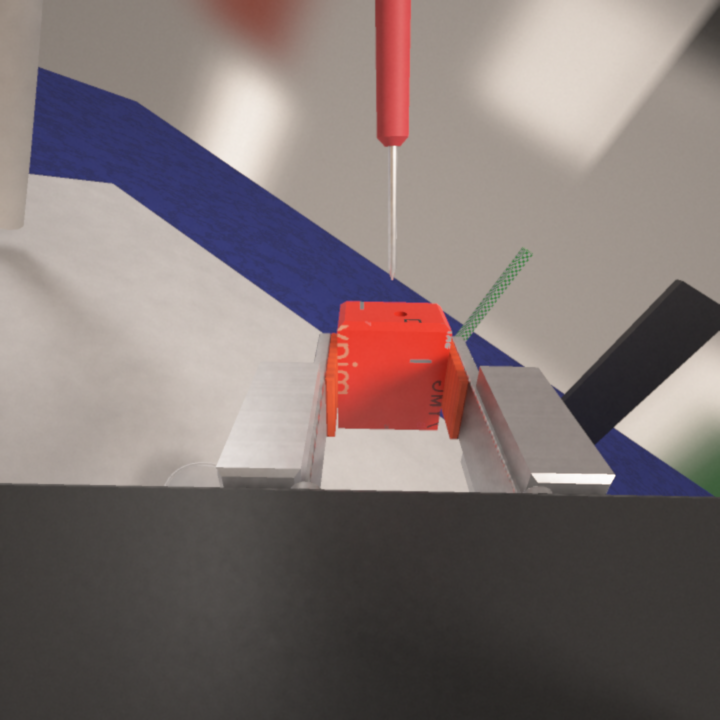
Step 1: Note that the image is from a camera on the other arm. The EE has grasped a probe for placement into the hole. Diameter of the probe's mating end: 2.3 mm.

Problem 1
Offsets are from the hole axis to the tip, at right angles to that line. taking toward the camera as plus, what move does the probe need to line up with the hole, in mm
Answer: +1.4 mm
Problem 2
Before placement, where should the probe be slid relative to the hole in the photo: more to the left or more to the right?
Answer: It should be slid more to the right.
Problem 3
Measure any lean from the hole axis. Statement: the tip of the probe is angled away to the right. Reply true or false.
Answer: true
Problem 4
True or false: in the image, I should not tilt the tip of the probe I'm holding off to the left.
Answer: False
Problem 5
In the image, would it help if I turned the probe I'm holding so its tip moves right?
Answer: No
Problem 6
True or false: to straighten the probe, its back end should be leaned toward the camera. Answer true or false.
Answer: true
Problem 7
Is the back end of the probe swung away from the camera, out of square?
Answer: Yes
